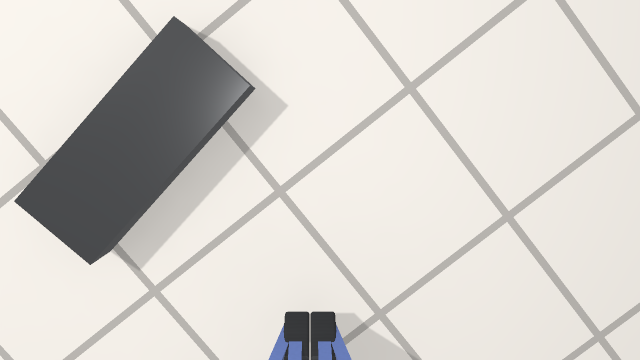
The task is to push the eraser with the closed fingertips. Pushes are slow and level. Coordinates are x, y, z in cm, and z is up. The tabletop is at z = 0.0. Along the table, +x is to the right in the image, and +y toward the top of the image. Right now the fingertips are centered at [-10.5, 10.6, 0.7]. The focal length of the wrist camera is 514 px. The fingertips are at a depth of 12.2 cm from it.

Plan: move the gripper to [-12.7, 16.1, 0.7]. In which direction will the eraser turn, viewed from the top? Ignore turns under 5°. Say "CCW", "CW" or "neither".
CCW

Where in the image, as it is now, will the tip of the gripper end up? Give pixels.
[207, 90]

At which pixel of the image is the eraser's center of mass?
[139, 142]
